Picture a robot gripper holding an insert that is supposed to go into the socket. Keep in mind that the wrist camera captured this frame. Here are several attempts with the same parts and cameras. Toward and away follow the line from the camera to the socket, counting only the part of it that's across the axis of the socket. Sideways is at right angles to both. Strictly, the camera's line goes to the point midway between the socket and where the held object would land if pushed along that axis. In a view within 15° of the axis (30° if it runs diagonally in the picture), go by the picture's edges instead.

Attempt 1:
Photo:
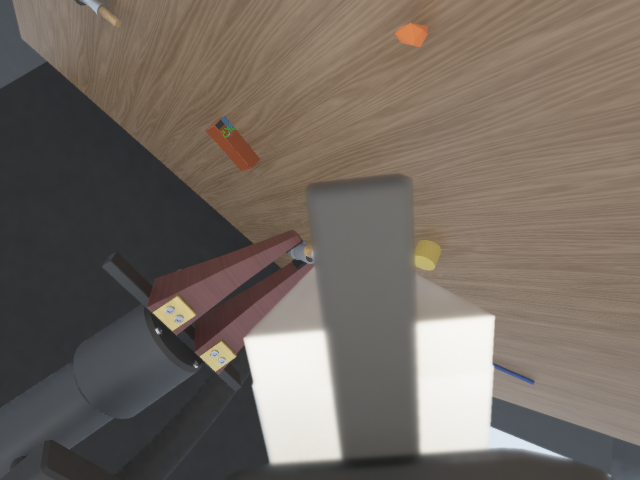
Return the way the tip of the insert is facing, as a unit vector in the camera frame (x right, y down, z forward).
[-0.52, -0.13, 0.84]
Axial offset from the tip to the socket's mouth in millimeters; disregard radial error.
1.5 mm

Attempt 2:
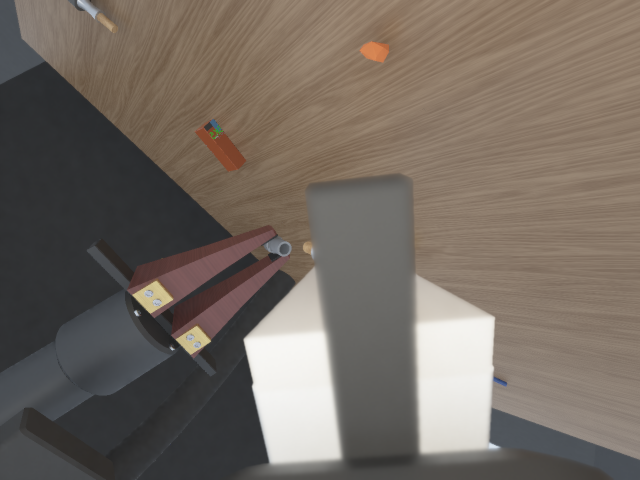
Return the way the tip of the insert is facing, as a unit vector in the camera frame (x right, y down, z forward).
[-0.53, -0.18, 0.83]
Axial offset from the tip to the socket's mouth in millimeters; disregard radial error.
26.7 mm

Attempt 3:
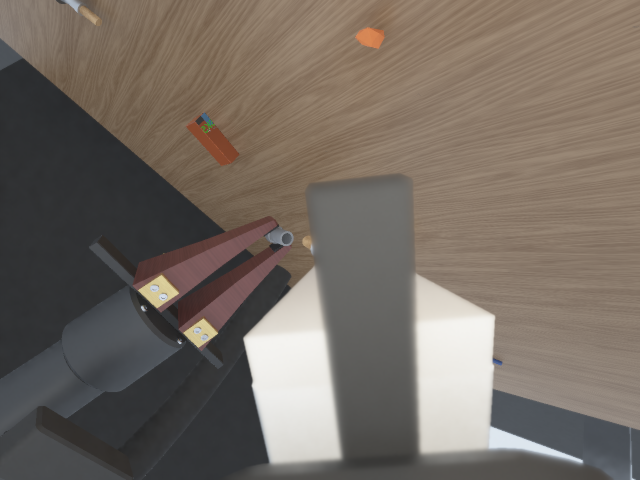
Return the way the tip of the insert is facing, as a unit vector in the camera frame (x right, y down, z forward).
[-0.54, -0.26, 0.80]
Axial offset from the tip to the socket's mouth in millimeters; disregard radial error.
29.1 mm
